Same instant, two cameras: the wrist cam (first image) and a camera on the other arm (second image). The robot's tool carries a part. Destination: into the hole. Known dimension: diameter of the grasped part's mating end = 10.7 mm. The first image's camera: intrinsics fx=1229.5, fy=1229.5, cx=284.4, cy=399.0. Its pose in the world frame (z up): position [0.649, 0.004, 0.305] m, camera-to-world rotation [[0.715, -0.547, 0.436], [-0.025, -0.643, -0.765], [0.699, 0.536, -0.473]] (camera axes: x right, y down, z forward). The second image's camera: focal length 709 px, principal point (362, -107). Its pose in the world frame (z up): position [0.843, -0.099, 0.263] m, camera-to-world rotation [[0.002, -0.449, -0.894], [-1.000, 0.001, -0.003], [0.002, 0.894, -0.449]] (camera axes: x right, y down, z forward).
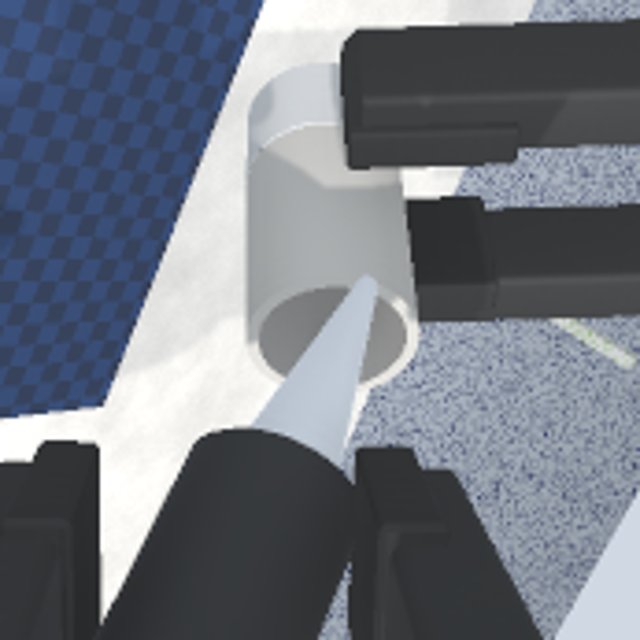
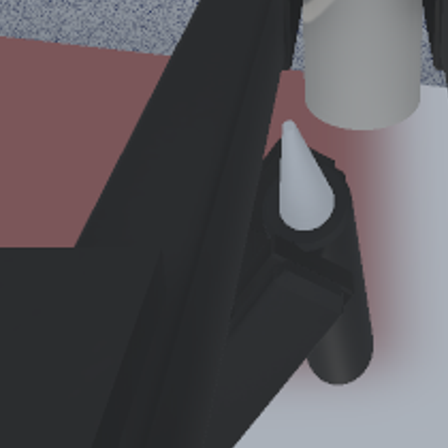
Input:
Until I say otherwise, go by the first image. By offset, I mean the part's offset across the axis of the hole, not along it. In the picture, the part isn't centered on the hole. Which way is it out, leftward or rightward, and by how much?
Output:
Rightward, 4.4 mm
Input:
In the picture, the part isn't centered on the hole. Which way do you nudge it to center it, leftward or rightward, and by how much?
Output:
Leftward, 4.4 mm
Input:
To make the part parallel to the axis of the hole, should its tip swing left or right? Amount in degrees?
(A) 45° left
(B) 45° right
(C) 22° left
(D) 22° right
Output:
C
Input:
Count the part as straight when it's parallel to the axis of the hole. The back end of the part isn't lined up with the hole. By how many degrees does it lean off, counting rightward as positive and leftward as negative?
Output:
-22°
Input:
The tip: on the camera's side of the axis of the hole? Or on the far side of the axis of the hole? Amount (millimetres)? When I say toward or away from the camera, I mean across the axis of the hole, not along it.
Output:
12.2 mm to the camera's side
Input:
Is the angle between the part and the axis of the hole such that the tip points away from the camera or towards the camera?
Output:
towards
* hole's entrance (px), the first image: (332, 340)
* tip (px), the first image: (368, 283)
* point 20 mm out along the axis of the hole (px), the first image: (340, 481)
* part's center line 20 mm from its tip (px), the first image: (301, 431)
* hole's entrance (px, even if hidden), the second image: (362, 95)
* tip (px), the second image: (288, 125)
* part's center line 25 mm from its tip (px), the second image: (306, 200)
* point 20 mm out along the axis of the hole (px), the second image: (362, 192)
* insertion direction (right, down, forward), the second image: [0.00, -0.96, -0.29]
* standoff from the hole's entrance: 3.6 mm
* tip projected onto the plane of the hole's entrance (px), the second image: (288, 107)
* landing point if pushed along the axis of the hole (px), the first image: (366, 259)
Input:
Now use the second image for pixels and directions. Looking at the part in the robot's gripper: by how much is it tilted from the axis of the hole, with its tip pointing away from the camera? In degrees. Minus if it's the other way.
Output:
-22
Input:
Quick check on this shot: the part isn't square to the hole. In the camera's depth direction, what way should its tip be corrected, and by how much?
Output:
Away from the camera, 22°
